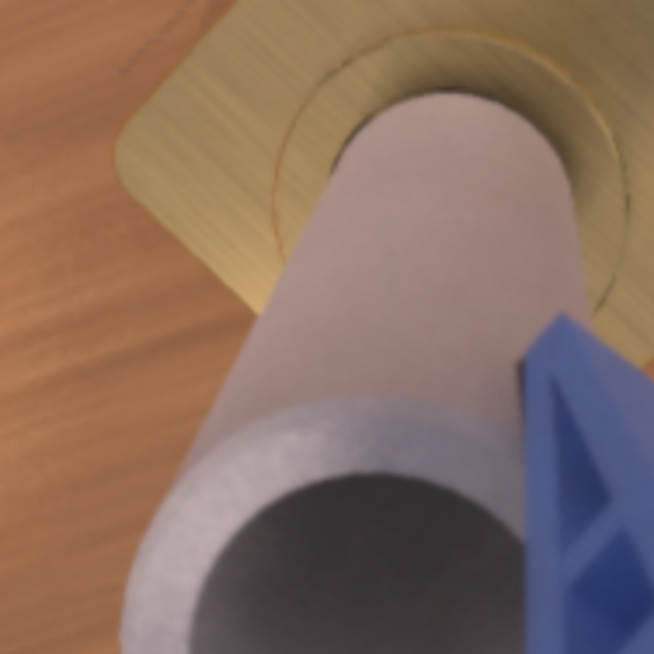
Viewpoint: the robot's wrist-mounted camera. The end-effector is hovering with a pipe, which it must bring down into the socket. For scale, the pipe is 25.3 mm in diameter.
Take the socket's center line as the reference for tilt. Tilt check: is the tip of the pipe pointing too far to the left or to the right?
left
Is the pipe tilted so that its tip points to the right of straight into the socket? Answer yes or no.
no
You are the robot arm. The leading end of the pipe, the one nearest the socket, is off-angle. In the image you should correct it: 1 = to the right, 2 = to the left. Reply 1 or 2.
1
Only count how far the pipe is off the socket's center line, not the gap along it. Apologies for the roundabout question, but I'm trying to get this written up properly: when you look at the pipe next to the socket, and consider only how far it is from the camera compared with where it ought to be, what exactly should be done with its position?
Move it farther from the camera
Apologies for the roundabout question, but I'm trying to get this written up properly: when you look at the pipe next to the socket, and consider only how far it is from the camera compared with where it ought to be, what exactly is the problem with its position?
It's too close to the camera
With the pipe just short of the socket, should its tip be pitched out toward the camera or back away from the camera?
Out toward the camera
